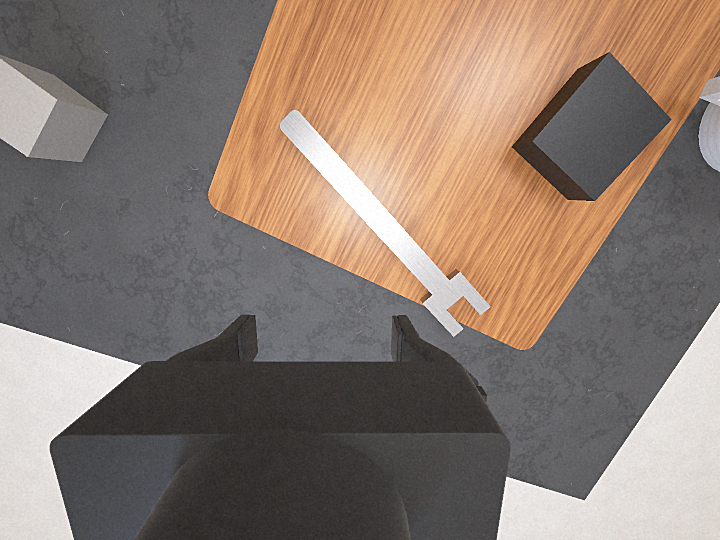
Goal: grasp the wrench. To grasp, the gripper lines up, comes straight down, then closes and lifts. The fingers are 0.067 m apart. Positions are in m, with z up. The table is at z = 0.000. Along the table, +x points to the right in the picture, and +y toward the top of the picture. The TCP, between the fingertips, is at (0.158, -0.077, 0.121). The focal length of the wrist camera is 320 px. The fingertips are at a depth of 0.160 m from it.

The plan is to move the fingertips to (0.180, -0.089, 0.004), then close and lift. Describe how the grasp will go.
The fingers miss it, and close on air.
